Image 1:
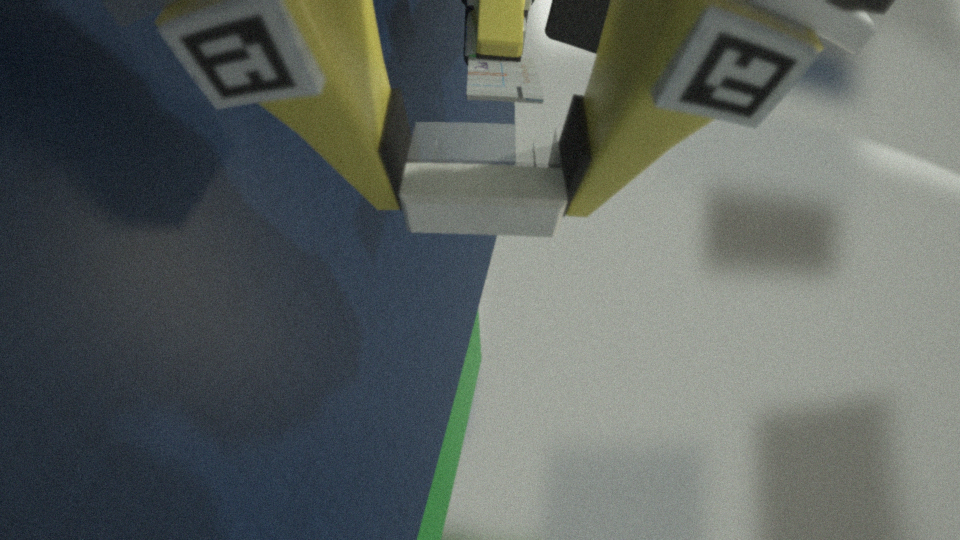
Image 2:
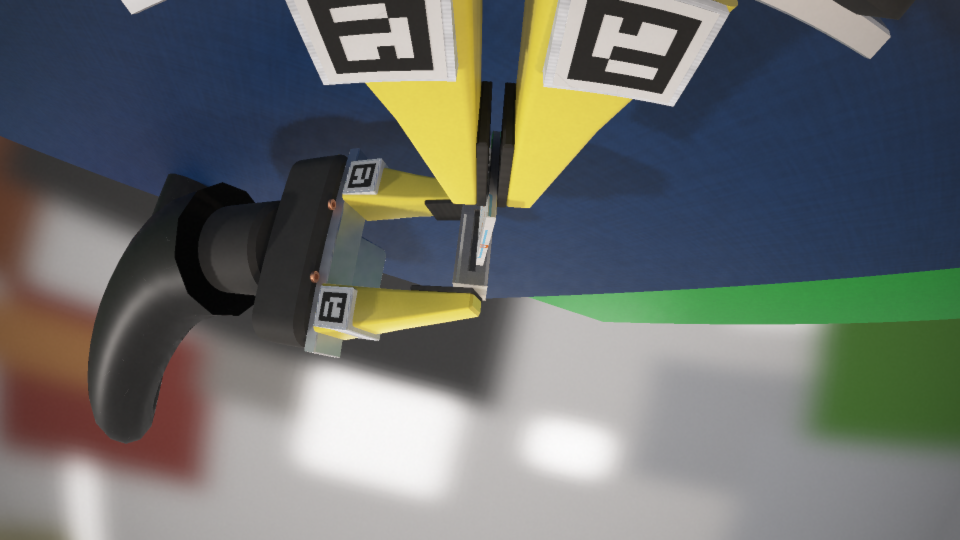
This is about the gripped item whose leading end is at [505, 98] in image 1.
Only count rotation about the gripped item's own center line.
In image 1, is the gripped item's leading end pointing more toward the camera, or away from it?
Toward

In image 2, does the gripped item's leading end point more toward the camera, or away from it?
Away

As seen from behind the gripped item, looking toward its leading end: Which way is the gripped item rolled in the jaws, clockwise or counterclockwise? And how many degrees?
Clockwise, 1°

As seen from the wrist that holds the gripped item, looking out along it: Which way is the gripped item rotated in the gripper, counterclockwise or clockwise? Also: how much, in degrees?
Clockwise, 1°
